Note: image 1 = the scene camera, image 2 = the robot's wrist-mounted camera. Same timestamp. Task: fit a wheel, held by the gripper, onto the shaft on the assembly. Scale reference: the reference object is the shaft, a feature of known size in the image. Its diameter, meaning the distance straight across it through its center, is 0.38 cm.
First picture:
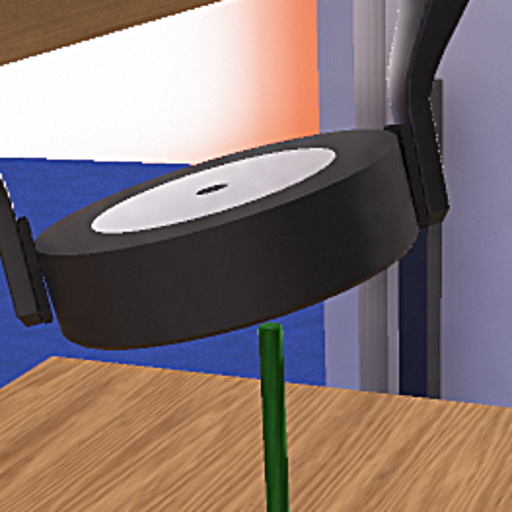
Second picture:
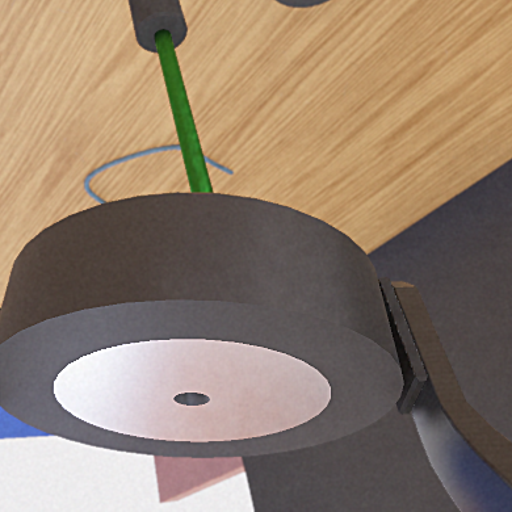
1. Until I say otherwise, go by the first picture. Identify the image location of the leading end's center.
x=238, y=281
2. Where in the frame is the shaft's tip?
x=270, y=325
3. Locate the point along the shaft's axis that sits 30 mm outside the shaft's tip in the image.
x=261, y=130
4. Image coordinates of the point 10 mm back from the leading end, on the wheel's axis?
x=220, y=217
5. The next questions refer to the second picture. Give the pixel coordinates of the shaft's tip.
x=213, y=235
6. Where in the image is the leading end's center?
x=192, y=300
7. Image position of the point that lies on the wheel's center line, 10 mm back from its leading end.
x=192, y=366
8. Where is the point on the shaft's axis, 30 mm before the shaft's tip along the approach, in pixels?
x=266, y=445
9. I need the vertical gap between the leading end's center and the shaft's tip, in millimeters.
8.5
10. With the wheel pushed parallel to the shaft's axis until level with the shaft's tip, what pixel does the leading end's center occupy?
x=182, y=250
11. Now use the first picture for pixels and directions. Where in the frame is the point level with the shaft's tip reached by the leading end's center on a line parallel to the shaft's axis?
x=241, y=335
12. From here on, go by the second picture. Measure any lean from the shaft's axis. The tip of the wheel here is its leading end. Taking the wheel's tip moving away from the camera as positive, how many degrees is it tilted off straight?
7°
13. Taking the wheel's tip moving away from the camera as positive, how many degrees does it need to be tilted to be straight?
-7°
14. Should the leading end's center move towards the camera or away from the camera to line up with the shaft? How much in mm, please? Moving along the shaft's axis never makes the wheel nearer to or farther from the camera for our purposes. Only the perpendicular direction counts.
2.5 mm towards
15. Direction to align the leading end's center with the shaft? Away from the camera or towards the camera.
Towards
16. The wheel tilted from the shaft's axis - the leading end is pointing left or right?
Right
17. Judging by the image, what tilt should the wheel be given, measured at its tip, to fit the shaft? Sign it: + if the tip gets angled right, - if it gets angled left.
-11°
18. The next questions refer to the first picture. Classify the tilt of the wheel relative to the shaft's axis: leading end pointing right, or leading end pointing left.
Right
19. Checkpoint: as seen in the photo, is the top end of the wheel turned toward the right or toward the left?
left
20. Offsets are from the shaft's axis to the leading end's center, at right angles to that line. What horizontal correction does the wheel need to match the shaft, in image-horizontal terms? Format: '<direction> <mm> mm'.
right 4.5 mm
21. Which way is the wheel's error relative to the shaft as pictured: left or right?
Left
